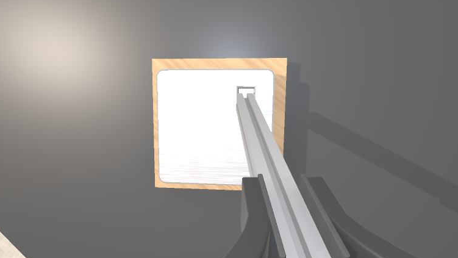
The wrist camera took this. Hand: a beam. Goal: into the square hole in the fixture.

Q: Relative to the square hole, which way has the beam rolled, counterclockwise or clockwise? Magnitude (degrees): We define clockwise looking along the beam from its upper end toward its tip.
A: clockwise, 0.4°
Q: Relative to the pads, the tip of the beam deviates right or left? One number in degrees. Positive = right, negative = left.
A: 0.0
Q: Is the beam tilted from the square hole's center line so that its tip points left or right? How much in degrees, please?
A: left, 6.1°
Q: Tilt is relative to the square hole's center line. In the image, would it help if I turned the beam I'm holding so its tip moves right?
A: Yes
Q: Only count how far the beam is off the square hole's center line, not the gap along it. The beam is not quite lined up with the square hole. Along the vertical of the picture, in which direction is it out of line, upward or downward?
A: Downward
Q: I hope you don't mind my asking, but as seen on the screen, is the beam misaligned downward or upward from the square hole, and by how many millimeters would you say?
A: Downward, 3.8 mm
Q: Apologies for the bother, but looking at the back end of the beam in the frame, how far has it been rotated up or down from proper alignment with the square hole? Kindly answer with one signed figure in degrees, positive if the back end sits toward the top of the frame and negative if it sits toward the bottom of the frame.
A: -15.0°
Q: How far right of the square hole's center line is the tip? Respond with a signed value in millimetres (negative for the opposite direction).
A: -0.7
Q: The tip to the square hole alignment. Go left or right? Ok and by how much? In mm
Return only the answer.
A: right, 0.7 mm
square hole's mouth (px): (245, 95)
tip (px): (244, 101)
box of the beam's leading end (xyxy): [235, 93, 252, 109]
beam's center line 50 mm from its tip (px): (253, 129)
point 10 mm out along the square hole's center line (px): (245, 95)
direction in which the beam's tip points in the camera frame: [-0.01, -0.40, 0.92]
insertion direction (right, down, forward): [0.10, -0.15, 0.98]
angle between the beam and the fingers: 0.0°
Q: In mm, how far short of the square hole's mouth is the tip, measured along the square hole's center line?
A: Unclear when looking along the axis: about 0 to 21 mm. A side view would help.
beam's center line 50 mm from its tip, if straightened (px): (242, 101)
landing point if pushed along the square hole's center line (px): (244, 101)
